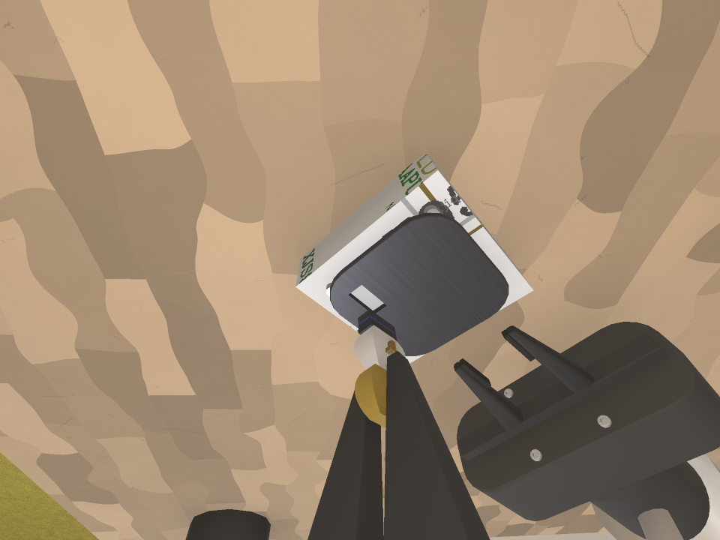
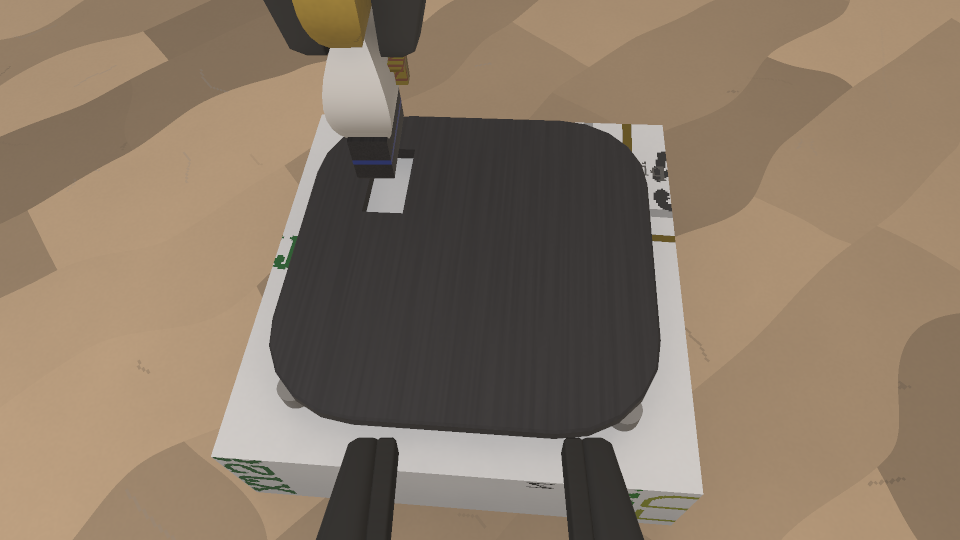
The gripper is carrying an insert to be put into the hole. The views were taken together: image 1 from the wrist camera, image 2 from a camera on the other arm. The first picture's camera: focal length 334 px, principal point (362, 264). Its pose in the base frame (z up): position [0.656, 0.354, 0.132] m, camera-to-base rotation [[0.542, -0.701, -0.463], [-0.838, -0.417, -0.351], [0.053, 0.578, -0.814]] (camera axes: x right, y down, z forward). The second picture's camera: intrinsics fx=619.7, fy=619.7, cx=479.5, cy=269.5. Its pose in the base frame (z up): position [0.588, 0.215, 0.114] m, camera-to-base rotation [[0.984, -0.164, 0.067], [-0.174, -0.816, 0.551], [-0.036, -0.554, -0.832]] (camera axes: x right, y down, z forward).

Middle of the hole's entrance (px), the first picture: (367, 300)
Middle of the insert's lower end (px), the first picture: (376, 321)
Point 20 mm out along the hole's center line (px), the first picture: (371, 336)
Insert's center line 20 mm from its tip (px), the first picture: (381, 363)
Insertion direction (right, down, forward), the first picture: [-0.05, -0.58, 0.81]
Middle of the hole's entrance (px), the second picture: (389, 179)
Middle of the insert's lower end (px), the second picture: (382, 147)
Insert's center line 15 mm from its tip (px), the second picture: (365, 76)
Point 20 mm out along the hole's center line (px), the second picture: (369, 96)
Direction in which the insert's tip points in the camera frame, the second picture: [0.04, 0.55, 0.83]
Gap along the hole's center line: 11.2 mm
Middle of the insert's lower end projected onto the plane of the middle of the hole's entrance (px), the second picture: (392, 191)
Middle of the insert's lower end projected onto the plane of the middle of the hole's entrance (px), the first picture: (374, 302)
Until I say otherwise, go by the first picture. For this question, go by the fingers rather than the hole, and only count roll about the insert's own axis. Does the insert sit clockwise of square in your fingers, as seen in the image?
No
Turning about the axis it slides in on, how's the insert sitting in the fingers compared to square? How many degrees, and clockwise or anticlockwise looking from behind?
3 degrees anticlockwise
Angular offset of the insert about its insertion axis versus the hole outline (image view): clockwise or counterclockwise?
counterclockwise
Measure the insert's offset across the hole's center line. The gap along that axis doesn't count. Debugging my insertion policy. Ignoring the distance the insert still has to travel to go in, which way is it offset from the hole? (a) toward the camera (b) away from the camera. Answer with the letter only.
b
